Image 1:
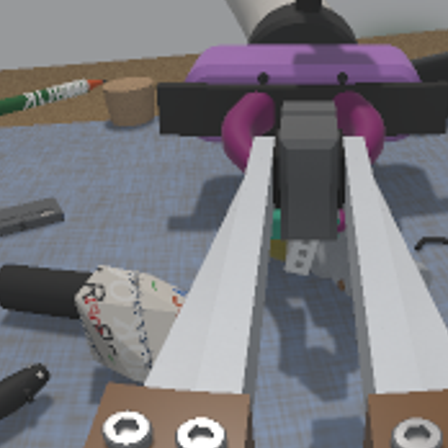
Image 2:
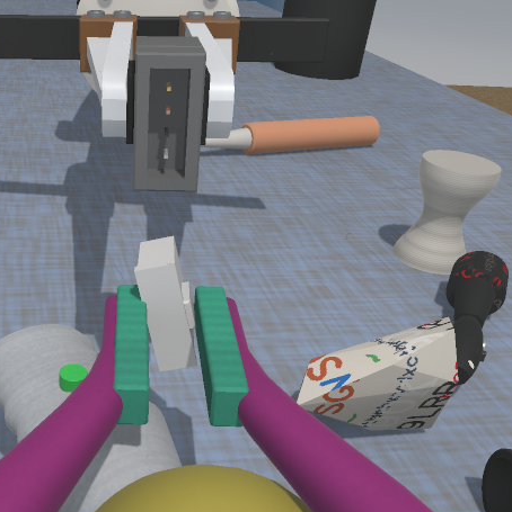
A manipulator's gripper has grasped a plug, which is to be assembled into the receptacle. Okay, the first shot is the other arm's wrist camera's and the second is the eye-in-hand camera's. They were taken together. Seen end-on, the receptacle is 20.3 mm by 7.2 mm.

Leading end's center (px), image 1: (304, 247)
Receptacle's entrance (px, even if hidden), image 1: (308, 149)
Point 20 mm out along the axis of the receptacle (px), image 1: (308, 119)
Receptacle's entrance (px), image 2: (167, 125)
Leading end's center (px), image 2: (167, 283)
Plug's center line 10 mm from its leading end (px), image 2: (166, 305)
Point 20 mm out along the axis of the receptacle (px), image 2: (172, 157)
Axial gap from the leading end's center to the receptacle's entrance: 2.4 mm
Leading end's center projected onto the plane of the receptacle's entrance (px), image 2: (166, 277)
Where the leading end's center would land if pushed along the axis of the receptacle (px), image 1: (304, 252)
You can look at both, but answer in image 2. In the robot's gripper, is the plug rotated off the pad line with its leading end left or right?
Right
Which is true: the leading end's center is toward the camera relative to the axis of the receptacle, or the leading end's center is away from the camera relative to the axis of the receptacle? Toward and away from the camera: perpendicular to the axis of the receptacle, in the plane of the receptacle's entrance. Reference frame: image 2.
Away
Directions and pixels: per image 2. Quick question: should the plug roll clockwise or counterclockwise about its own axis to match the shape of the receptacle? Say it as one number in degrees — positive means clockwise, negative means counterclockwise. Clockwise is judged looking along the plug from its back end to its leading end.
14.2
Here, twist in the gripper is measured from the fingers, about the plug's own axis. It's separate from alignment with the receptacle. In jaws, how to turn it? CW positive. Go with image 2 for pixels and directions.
+14.1°
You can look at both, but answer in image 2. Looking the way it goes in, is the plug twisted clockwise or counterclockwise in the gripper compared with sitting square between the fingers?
It's twisted counterclockwise in the gripper.
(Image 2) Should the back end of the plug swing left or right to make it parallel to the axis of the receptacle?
Right
